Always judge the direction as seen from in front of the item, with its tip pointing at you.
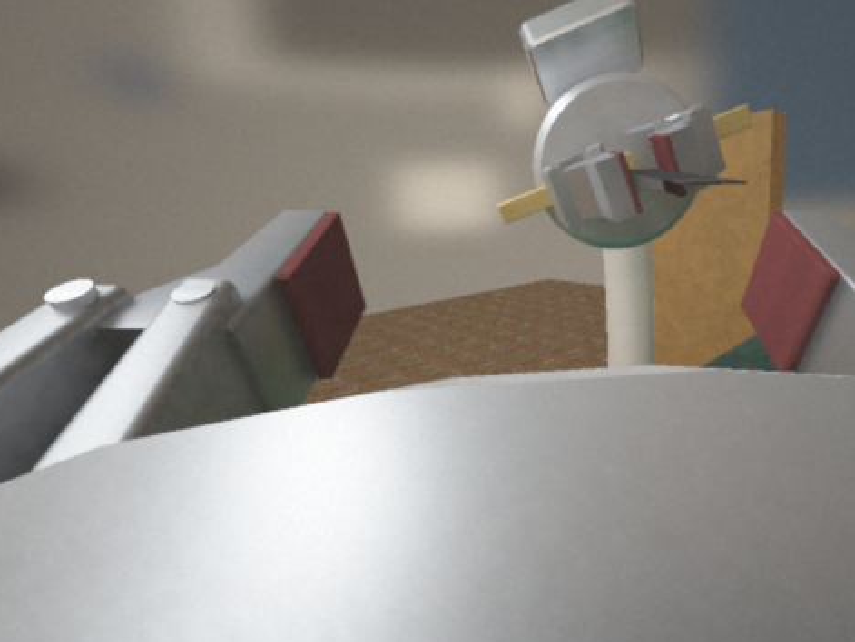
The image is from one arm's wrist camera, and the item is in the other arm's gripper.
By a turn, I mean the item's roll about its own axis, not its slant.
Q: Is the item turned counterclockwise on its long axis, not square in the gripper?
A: no

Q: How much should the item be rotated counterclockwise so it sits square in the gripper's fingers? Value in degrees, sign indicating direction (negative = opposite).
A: 21
